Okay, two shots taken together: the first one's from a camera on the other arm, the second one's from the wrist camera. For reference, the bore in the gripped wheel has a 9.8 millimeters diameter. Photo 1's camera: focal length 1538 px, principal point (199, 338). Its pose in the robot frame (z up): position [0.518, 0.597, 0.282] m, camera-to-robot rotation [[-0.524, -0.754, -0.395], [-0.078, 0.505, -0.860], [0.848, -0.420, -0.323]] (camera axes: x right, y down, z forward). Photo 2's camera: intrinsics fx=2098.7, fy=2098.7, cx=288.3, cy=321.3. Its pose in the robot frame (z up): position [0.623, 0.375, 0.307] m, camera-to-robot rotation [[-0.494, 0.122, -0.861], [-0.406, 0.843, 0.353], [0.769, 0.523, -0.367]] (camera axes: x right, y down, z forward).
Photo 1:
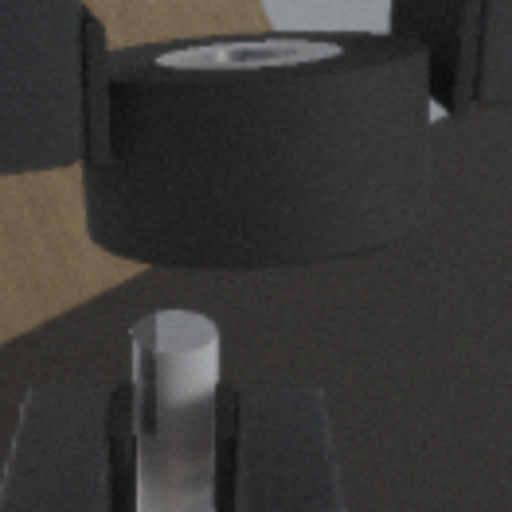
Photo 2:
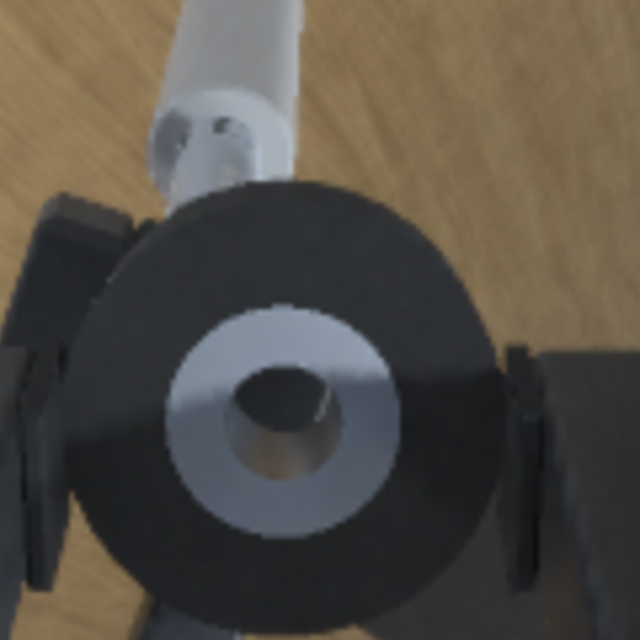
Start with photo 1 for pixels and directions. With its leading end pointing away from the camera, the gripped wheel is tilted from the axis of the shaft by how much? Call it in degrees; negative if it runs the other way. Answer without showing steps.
-12
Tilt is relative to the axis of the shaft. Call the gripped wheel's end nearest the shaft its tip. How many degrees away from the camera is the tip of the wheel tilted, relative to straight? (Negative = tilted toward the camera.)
-12°
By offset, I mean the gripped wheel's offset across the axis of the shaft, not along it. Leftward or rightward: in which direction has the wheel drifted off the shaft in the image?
Rightward
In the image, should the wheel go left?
Yes
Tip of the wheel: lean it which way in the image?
Left
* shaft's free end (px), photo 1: (174, 331)
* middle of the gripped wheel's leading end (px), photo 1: (258, 225)
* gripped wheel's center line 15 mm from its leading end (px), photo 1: (250, 87)
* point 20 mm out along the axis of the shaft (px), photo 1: (172, 170)
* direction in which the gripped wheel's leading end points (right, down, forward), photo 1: [0.06, 0.95, 0.31]
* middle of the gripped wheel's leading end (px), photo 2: (284, 379)
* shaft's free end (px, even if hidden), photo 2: (202, 280)
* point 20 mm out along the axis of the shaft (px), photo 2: (189, 362)
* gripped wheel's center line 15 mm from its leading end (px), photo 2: (283, 414)
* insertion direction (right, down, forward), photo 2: [0.02, -0.38, 0.93]
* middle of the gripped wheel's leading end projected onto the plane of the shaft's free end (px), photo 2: (287, 321)
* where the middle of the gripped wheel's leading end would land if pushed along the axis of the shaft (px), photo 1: (255, 336)
